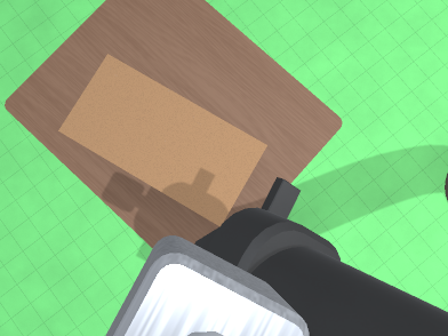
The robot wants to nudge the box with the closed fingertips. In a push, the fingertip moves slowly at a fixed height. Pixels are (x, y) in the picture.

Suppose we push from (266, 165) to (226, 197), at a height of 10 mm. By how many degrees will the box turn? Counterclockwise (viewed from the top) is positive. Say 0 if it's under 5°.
-9
